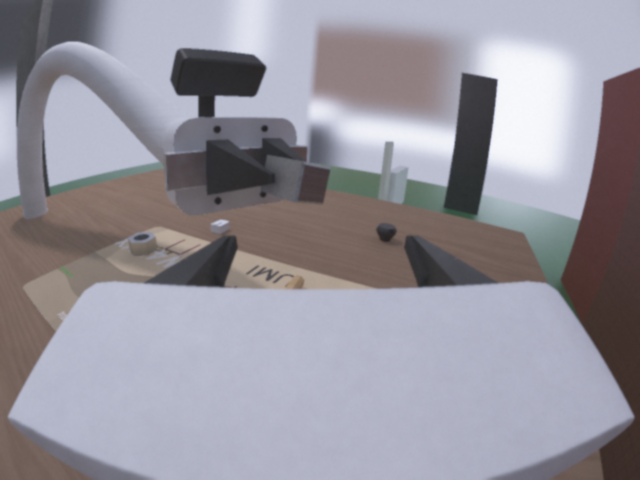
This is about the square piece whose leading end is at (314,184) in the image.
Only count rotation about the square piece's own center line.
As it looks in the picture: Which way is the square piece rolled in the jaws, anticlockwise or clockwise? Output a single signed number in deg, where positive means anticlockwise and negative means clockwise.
-11

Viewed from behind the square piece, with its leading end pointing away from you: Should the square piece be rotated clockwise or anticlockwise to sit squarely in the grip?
Clockwise

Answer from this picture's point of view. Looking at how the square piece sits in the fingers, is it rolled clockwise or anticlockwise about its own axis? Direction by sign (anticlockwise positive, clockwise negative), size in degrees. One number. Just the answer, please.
-11
